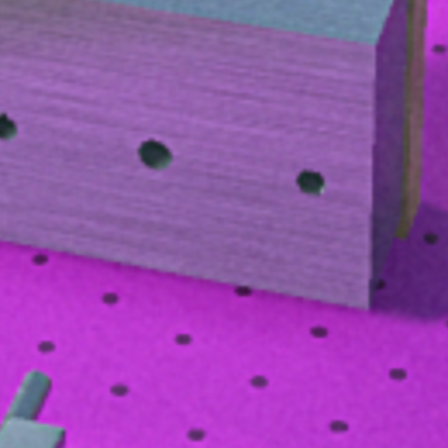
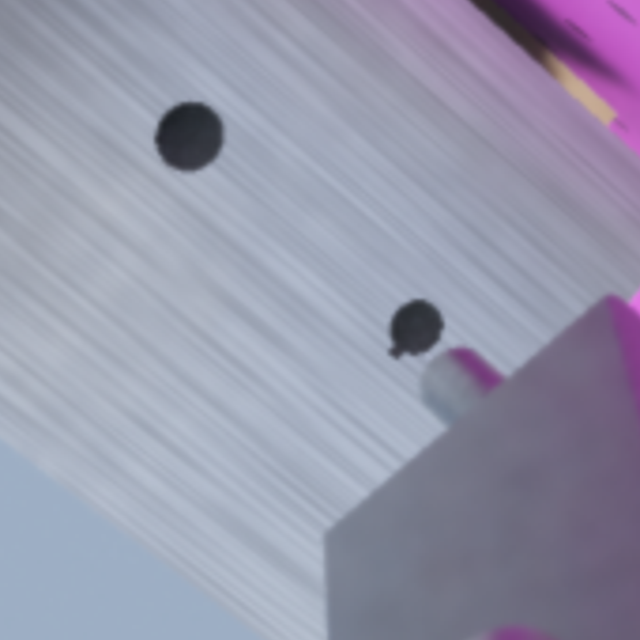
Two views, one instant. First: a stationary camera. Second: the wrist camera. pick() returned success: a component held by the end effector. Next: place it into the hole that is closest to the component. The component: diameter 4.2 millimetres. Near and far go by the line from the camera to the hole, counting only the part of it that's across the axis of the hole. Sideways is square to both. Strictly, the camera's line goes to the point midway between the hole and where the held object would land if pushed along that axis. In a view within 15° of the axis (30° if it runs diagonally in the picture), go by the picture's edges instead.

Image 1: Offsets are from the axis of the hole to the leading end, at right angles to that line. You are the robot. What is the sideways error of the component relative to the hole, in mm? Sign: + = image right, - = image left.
-0.7 mm
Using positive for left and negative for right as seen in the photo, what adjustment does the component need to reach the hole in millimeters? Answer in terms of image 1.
-0.7 mm
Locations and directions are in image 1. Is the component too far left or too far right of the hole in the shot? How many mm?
Left, 0.7 mm
